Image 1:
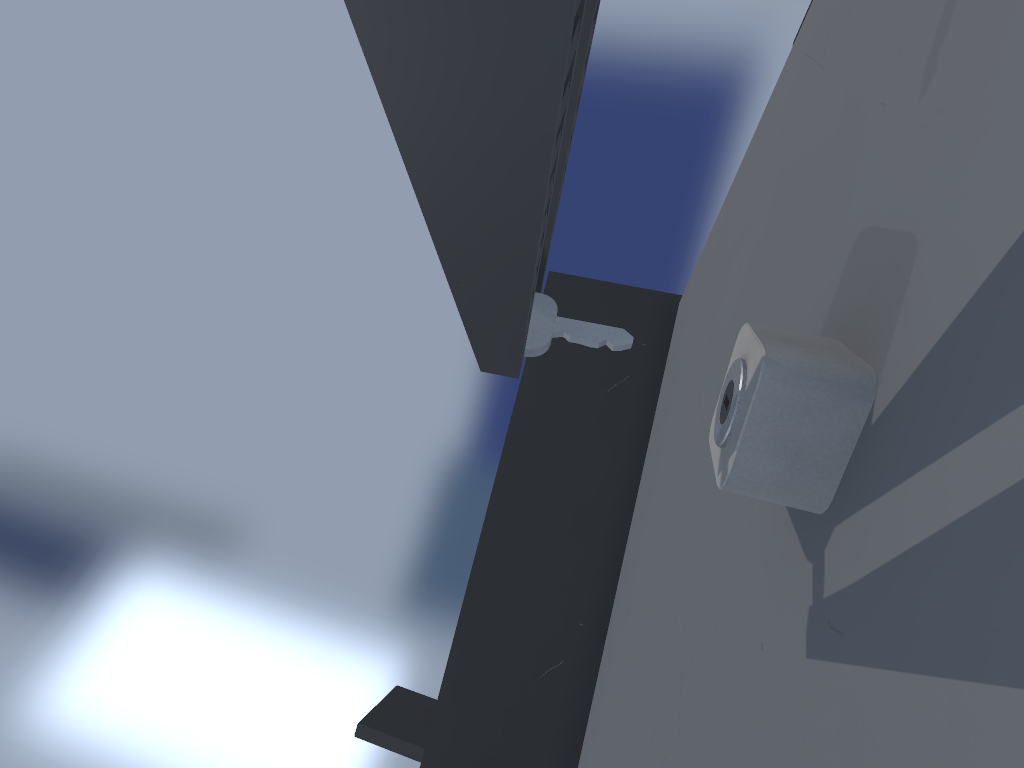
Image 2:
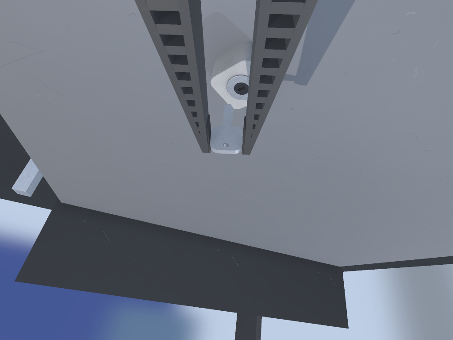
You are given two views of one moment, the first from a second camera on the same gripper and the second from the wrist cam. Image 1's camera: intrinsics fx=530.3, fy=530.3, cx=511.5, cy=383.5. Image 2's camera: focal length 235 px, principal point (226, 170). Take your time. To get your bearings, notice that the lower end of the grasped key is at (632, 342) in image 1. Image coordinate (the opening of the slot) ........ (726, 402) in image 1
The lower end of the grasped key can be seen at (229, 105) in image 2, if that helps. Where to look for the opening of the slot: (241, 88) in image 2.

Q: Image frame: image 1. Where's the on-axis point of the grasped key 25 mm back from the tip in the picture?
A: (544, 326)
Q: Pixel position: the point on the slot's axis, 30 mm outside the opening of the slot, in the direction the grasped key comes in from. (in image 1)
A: (618, 378)
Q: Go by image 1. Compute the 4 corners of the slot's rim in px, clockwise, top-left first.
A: (726, 393), (729, 402), (726, 411), (723, 402)
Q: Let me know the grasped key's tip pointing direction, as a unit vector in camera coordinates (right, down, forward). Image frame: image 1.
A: [0.97, 0.20, -0.10]
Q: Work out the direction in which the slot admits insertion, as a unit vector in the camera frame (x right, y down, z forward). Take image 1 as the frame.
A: [0.96, 0.22, -0.20]
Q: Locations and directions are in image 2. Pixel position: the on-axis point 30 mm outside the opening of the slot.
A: (237, 116)
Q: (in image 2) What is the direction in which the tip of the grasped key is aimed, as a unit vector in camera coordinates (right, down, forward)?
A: [0.06, -0.83, 0.55]
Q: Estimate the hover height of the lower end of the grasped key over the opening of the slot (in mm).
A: 28.4 mm
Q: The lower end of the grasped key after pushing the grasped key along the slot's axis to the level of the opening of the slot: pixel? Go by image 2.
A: (233, 79)
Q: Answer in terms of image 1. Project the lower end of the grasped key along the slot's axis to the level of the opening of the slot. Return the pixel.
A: (738, 364)
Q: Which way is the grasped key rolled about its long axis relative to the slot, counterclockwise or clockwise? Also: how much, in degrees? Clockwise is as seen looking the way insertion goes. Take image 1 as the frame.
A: clockwise, 37°
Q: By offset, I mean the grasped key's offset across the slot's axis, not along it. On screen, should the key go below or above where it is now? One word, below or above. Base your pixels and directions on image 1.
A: below
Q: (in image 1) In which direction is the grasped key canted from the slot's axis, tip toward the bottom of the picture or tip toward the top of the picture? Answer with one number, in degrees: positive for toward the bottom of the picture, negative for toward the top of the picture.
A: -1
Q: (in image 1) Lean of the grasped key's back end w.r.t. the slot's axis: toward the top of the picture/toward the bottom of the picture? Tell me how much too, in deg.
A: down, 1°
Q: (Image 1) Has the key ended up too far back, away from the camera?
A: No
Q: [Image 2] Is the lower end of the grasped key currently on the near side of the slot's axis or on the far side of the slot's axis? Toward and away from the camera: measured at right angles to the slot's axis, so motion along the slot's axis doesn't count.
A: near side
